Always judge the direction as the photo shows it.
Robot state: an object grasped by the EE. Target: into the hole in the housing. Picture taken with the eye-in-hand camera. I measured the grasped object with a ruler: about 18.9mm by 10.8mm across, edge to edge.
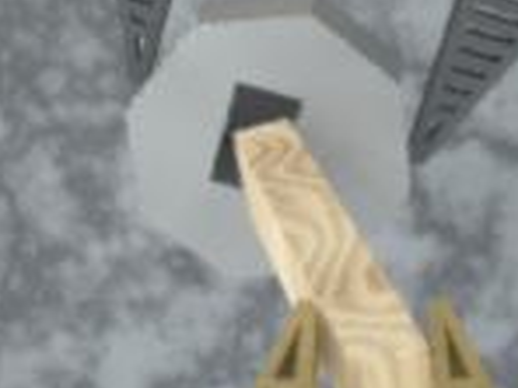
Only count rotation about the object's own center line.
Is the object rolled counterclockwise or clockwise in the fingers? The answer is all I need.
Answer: Counterclockwise
